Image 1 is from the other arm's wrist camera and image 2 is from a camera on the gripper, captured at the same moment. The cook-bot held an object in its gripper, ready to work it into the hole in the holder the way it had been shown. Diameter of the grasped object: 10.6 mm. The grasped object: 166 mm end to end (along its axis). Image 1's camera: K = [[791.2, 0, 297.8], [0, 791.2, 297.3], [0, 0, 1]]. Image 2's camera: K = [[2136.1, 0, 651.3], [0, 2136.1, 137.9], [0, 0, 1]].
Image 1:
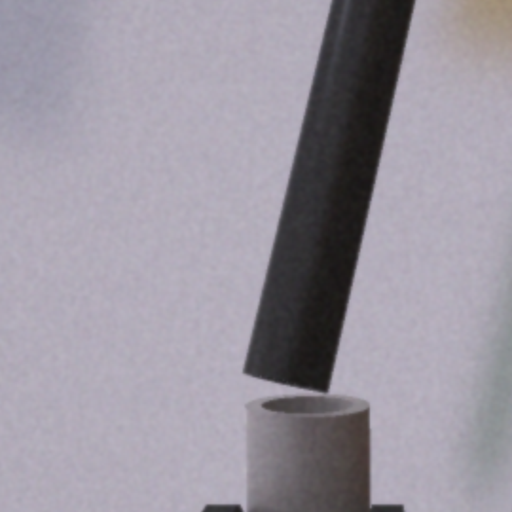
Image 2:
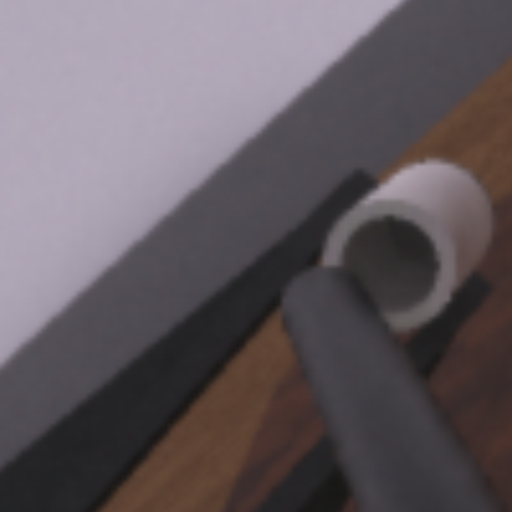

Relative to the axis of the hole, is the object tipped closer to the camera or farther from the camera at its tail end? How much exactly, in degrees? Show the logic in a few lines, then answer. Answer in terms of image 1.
If it were straight, the object would be seen about 81° from end-on
It's seen about 93° from end-on
Its tail end leans 93 - 81 = 12° farther from the camera, so its tip points closer to the camera
Answer: 12° farther
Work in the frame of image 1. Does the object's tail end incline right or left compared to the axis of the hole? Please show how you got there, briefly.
Tip at [285, 383]
30 mm back along its center line: [339, 148]
If it were straight, that would be at [281, 128]
The difference has a component of 58.9 px right
At about 8.27 px/mm, that's 58.9 / 8.27 = 7.1 mm
Its tail end leans asin(7.1 / 30) = 14° that way, so its tip points left
Answer: right
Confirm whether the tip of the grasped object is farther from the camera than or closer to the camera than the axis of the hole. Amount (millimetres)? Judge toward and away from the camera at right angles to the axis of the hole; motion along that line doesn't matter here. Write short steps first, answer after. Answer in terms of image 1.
Image 1: tip at [285, 383], hole at [307, 404]
Image 2: tip at [325, 309], hole at [389, 265]
Let g be the gap along the axis, d the offset away from image 1's camera, and s the offset to the right in image 1
s ≈ -2.7 mm
In image 1 it looks 2.5 mm out along the axis: 0.98 g + 0.19 d = 2.5
In image 2 it looks 9.0 mm out along the axis: 0.27 g - 0.96 d - 0.12 s = 9.0
Solving: g = 4.1 mm, d = -7.9 mm
Answer: 7.9 mm closer
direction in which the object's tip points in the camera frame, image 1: [-0.22, 0.96, -0.15]
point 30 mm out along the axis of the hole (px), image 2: [335, 318]
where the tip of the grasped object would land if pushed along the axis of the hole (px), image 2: [332, 302]
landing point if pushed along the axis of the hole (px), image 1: [285, 417]
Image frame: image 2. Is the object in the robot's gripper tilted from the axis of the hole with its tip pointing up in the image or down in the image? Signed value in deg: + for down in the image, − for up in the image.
1
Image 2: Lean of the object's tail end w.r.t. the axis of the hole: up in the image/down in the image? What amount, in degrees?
1° up
